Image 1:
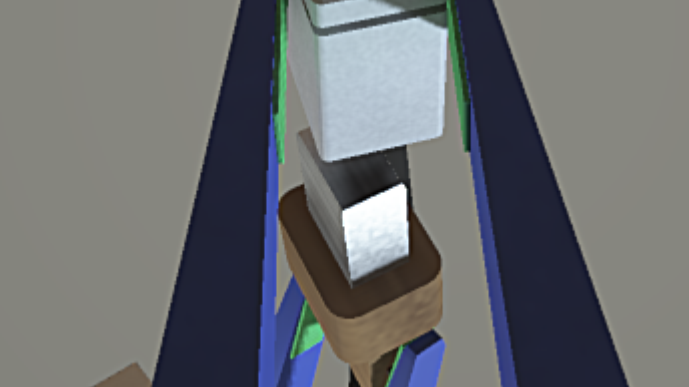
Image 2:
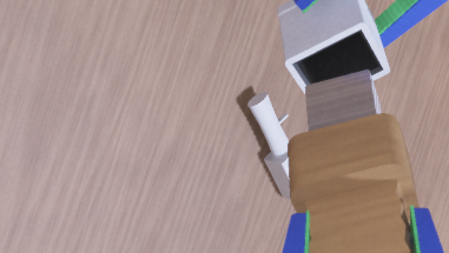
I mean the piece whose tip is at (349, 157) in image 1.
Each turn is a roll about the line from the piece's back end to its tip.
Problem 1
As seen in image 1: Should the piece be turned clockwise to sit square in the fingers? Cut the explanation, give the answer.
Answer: No
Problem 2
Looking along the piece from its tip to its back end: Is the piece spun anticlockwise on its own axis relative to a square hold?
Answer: No
